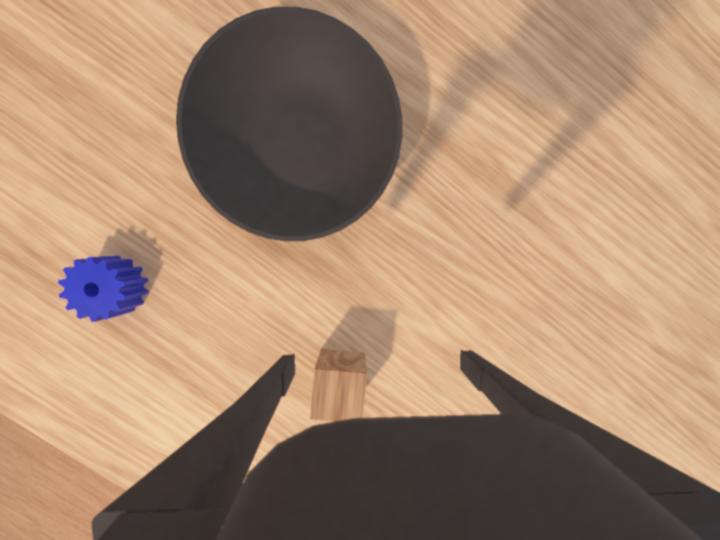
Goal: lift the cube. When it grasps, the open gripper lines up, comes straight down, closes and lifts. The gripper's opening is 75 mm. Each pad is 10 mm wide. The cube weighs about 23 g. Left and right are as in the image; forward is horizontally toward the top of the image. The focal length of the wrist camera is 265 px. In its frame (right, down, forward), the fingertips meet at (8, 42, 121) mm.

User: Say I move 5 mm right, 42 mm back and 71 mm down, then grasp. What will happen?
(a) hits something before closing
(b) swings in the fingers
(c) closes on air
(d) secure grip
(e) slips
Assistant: a

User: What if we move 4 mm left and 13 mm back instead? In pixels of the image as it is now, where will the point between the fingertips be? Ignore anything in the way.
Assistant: (369, 388)

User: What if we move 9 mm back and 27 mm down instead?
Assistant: (373, 355)

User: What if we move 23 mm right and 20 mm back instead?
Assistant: (427, 403)

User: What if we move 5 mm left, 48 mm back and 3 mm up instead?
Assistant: (367, 464)
